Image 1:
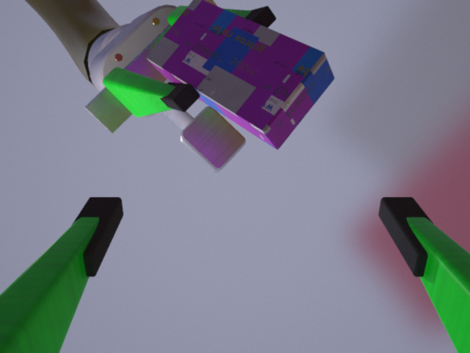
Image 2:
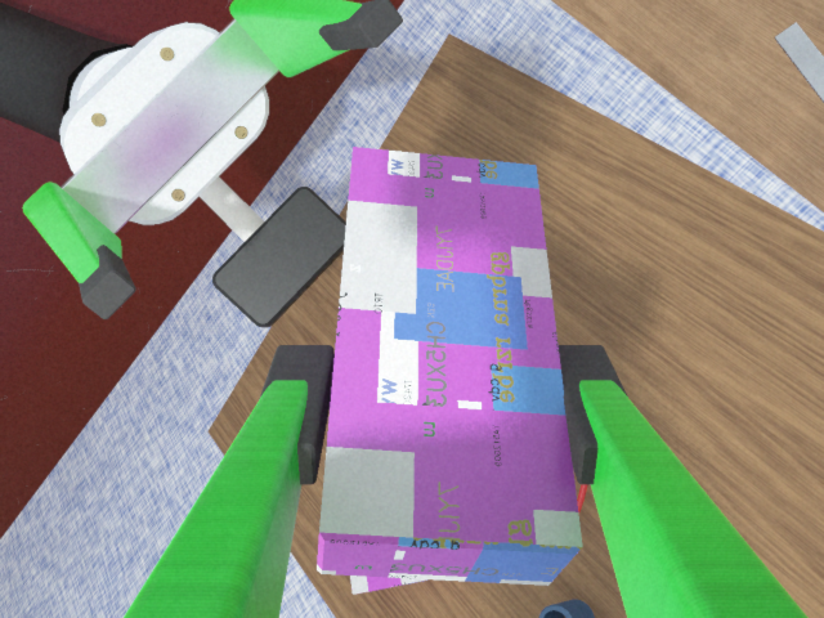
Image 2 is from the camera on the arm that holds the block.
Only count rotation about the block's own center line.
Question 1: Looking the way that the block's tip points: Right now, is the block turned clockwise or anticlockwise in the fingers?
clockwise
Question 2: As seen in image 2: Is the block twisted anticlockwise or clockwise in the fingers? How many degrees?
7° clockwise
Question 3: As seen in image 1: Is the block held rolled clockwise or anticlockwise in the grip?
anticlockwise
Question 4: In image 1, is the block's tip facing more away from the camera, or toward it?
toward
